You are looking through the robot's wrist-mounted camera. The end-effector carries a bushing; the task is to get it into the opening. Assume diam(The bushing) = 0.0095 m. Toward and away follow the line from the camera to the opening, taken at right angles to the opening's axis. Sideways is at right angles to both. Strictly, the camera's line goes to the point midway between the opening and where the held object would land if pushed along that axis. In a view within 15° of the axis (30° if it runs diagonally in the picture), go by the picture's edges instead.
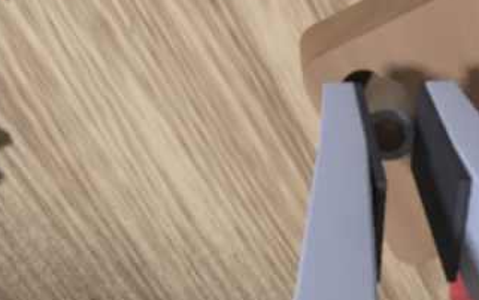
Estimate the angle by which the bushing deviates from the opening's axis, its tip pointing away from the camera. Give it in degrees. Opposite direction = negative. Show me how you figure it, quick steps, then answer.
If it were straight, the bushing would be seen about 21° from end-on
It's seen about 13° from end-on
Its tail end leans 21 - 13 = 8° towards the camera, so its tip points away from the camera
So: 8
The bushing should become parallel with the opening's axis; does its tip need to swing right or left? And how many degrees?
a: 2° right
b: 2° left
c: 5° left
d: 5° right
c
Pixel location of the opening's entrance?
(362, 91)
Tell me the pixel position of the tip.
(387, 102)
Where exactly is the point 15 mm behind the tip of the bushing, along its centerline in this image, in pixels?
(387, 120)
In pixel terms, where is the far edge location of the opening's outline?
(370, 111)
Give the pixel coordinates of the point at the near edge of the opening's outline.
(354, 71)
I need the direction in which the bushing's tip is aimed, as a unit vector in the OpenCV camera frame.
[0.19, -0.24, 0.95]
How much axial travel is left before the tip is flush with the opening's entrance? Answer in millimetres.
9.6 mm
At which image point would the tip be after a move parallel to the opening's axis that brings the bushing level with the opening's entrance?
(381, 87)
